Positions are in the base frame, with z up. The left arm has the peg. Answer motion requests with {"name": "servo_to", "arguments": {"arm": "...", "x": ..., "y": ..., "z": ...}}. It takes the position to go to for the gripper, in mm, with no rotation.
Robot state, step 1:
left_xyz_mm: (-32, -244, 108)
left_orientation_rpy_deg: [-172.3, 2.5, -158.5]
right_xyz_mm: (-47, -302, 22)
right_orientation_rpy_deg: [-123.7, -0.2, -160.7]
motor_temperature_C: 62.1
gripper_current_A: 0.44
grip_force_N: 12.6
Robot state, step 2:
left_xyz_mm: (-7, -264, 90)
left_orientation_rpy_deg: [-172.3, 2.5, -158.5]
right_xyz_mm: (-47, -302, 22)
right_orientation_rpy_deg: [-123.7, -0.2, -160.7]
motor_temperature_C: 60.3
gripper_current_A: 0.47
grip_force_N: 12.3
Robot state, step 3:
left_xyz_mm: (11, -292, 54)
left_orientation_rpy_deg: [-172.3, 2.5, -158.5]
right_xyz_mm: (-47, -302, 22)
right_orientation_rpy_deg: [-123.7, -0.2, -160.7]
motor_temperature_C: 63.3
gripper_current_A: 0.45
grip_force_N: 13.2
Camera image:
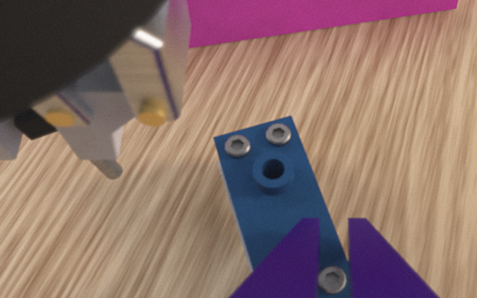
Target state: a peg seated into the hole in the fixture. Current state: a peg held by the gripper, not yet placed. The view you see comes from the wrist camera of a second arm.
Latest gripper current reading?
0.45 A
